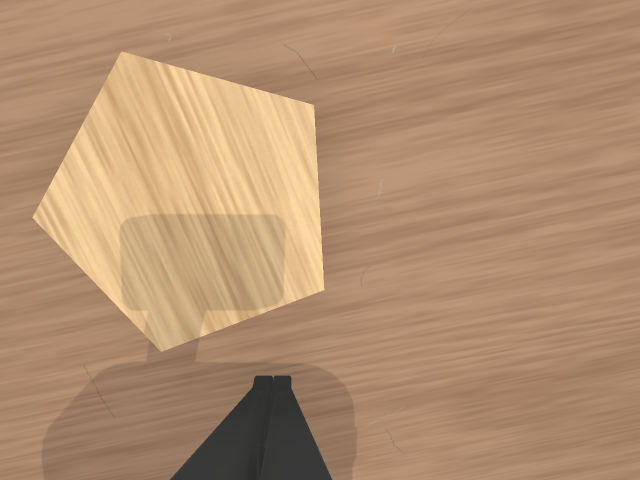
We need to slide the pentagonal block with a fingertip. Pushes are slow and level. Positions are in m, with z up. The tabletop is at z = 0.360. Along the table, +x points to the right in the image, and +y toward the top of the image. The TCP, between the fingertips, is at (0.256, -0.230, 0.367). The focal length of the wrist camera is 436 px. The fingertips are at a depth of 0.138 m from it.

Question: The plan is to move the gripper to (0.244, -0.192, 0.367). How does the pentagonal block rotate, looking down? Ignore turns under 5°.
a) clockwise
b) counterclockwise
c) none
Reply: c
